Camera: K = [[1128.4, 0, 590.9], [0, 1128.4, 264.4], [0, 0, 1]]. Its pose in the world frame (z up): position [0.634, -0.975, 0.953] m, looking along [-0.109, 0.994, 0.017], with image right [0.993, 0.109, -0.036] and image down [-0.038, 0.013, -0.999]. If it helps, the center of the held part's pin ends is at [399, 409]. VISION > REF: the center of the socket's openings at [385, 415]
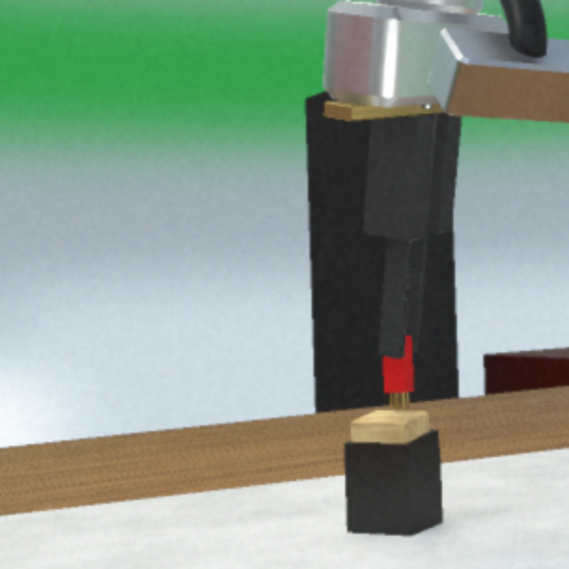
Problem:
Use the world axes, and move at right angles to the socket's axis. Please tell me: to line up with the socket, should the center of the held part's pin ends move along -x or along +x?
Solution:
-x

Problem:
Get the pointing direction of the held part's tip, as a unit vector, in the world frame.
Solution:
[0.00, 0.02, -1.00]

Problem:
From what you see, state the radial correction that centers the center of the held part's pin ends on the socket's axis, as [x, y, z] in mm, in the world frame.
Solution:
[-6.1, -4.0, -0.7]

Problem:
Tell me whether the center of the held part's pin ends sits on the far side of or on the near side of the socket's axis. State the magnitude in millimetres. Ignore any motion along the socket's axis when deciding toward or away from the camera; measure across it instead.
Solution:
Unclear from this view: probably between 6.0 mm to the near side and 12.0 mm to the far side. I'd look again from closer, or from another side.

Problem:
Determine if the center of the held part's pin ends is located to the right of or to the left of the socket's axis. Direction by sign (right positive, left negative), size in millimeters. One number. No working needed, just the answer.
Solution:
7.0

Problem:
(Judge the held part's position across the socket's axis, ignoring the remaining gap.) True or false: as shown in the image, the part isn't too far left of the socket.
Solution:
True

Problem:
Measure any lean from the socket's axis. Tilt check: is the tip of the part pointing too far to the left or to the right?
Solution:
left

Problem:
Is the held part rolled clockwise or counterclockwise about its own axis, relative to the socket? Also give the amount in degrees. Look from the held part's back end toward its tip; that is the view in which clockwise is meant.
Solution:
Unclear from this view: somewhere between 22° clockwise and 28° counterclockwise. I'd look again from closer, or from another side.
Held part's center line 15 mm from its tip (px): [398, 378]
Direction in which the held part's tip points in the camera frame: [0.04, 1.00, 0.01]
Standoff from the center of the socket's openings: 1.5 mm
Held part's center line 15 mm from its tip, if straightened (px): [396, 378]
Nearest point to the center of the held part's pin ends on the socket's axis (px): [385, 411]
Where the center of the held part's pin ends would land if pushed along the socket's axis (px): [400, 412]
